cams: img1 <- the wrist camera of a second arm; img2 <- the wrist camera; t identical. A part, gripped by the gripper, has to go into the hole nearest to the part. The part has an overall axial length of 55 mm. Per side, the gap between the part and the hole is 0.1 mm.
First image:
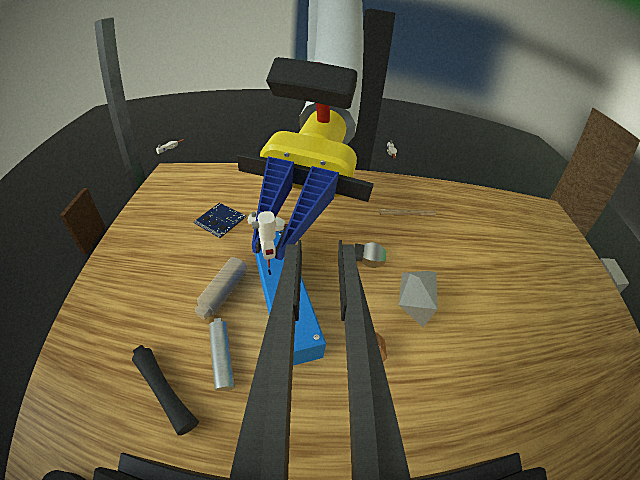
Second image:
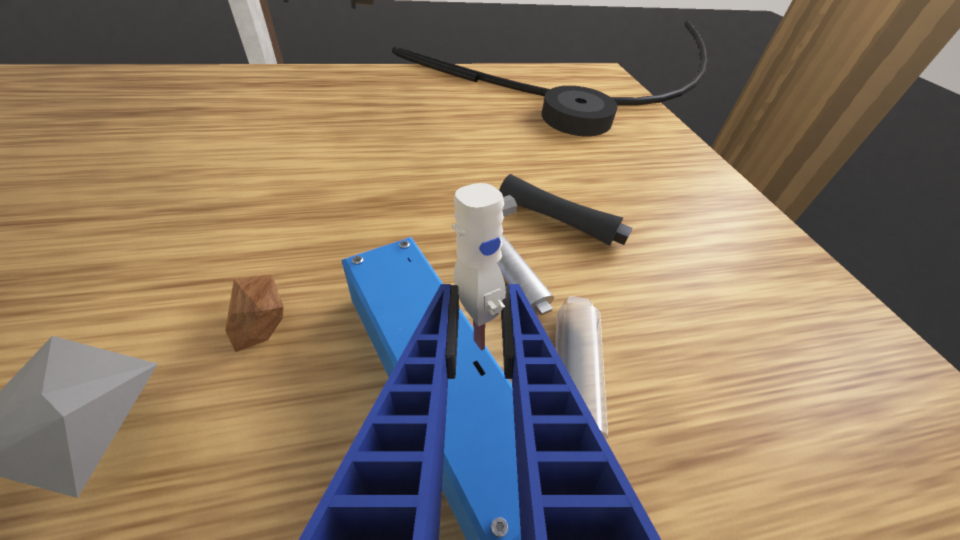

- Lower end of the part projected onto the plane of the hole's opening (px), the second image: [476, 362]
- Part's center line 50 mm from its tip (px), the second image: [478, 214]
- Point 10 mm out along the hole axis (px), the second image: [481, 352]
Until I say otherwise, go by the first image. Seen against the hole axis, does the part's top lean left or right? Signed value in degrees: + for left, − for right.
-1
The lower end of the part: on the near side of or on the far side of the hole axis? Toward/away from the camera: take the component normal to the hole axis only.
Near side
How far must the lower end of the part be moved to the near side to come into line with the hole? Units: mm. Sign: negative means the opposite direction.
-2
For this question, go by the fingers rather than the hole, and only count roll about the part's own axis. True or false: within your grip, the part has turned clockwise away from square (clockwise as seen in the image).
False
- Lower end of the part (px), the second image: [479, 345]
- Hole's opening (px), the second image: [479, 368]
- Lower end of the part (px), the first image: [268, 265]
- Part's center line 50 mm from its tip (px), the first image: [266, 223]
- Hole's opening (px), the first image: [269, 272]
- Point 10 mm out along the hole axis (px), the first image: [268, 264]
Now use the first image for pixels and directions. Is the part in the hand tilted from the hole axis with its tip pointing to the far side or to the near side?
Far side
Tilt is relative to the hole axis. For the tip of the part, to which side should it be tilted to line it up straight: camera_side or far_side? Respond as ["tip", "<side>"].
["tip", "camera_side"]
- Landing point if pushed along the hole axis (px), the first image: [269, 274]
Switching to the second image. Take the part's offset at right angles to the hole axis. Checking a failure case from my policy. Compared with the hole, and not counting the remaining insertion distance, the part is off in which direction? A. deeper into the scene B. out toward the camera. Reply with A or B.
A
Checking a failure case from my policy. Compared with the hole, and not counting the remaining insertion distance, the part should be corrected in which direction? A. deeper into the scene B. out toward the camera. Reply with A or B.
B
